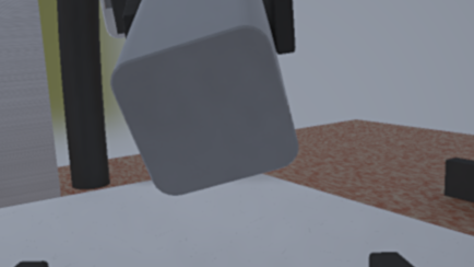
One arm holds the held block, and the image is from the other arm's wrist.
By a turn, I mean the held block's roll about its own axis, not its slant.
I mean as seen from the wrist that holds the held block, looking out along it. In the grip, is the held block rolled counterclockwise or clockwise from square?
Clockwise
